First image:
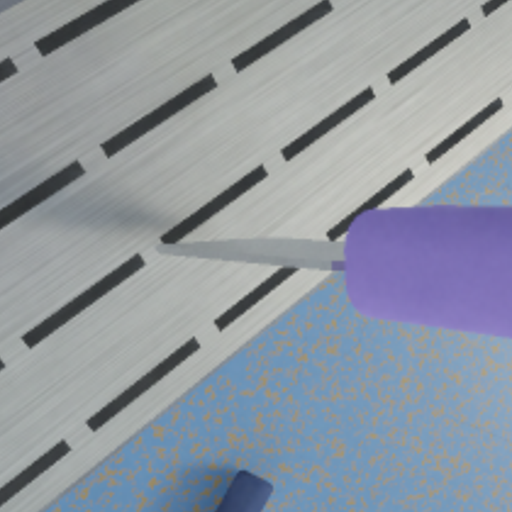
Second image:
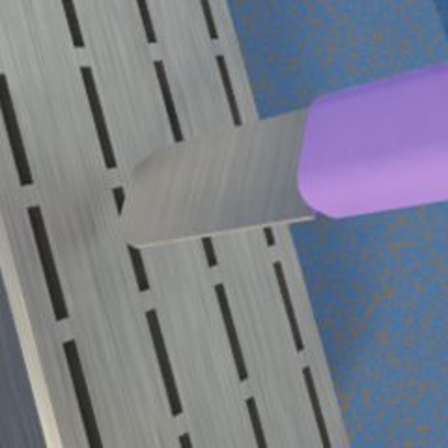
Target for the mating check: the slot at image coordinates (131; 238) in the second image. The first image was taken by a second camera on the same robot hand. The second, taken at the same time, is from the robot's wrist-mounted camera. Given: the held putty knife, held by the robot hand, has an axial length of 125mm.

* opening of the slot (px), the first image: [215, 205]
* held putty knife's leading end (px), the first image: [198, 243]
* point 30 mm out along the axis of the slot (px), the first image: [304, 224]
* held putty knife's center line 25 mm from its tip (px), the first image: [275, 249]
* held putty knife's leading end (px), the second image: [125, 201]
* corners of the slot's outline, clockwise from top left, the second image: [111, 188], [122, 186], [150, 288], [139, 292]
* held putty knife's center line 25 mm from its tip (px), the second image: [202, 184]
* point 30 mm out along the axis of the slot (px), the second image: [213, 214]
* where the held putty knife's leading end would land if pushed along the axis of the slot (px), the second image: [113, 205]
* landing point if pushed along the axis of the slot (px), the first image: [185, 240]

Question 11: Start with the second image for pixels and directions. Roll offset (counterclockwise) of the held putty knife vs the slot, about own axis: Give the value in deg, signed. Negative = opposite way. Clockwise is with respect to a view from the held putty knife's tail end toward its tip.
-32

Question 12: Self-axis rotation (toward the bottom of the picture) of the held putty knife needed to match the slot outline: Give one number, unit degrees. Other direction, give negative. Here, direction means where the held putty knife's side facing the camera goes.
32

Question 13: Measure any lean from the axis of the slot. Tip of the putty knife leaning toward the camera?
Yes

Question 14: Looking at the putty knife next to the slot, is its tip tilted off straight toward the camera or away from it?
Its tip is tilted off toward the camera.

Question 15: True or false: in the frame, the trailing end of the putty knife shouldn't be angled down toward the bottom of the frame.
True

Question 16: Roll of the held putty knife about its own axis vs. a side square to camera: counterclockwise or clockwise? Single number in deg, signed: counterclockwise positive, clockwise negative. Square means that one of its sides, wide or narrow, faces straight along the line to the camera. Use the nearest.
-31

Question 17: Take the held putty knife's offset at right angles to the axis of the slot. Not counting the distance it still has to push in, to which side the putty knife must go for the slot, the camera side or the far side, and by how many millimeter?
To the far side, 1.6 mm.

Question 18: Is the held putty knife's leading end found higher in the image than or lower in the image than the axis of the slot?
higher

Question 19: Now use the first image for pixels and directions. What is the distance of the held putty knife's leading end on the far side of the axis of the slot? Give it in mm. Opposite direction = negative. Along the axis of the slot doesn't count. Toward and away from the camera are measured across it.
-4.0
